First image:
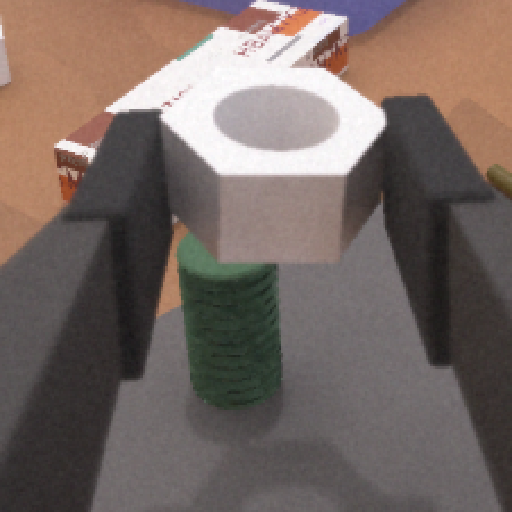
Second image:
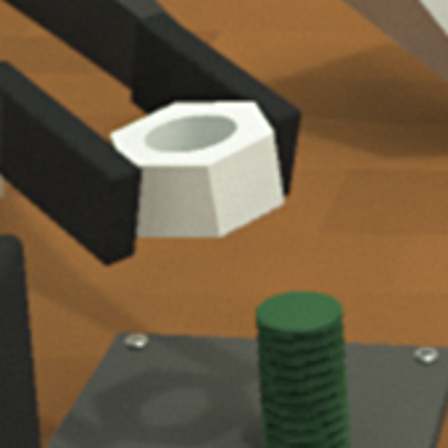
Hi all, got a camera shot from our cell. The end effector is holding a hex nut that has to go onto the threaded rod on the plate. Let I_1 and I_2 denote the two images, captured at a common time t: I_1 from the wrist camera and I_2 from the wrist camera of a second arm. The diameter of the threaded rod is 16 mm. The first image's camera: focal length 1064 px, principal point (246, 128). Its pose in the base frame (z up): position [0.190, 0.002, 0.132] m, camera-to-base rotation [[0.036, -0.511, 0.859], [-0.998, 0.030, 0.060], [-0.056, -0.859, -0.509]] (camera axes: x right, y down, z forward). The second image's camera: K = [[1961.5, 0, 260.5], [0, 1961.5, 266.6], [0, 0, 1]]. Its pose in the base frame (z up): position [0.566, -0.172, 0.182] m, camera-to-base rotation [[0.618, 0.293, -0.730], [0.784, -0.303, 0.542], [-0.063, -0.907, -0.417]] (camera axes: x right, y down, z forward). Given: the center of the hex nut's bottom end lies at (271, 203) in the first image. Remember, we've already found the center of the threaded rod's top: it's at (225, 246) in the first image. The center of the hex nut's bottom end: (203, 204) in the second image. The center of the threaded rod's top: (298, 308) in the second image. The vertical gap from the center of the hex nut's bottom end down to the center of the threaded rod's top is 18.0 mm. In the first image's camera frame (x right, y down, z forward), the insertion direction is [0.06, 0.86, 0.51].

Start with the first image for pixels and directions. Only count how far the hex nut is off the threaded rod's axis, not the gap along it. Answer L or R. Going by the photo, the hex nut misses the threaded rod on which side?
R
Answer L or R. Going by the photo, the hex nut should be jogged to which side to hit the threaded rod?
L
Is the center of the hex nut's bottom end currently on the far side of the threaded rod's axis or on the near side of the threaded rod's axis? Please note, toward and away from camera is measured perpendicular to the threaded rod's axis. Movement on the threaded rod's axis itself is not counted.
Near side
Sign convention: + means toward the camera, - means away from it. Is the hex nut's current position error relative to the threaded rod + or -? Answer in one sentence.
The error is +.
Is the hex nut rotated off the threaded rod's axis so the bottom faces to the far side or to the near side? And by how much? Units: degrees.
Far side, 2 degrees
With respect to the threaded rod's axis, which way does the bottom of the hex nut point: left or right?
Left
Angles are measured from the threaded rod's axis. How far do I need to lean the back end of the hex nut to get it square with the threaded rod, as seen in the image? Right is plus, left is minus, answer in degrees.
-5°
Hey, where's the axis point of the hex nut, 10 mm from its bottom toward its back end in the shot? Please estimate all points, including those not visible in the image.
(275, 140)
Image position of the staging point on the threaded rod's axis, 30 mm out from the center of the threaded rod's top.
(211, 74)
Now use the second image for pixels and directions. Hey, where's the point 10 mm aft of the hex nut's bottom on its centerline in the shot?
(194, 152)
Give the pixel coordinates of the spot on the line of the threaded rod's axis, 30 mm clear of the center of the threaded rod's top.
(288, 148)
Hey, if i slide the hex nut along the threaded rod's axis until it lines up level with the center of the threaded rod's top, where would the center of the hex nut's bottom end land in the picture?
(210, 297)
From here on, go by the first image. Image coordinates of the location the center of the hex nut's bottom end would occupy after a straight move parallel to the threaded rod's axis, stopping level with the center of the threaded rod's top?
(277, 307)
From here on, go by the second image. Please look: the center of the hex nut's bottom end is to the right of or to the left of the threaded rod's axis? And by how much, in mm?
Left, 15.3 mm
